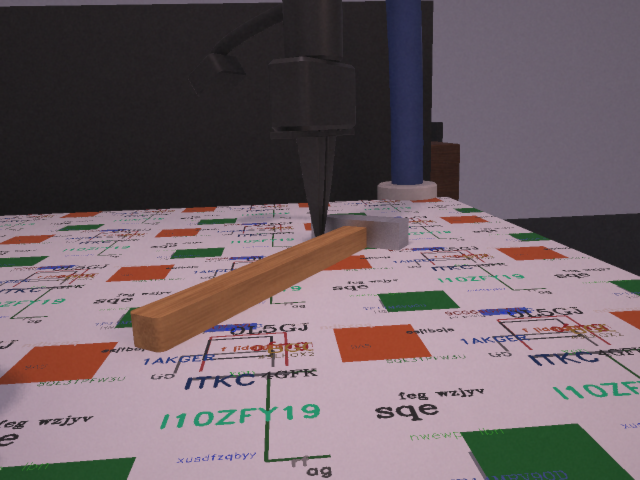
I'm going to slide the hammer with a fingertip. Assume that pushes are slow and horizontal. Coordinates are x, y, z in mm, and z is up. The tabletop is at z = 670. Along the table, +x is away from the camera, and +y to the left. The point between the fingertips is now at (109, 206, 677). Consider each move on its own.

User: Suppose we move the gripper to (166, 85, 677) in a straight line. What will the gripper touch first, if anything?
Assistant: The hammer

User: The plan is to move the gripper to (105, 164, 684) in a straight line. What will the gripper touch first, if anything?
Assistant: The hammer

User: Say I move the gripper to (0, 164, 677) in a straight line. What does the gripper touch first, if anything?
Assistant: The hammer

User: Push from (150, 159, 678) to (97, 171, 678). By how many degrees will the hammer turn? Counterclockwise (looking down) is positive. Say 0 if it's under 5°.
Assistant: 0

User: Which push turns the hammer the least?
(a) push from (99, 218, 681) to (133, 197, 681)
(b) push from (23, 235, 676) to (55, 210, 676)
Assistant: (b)
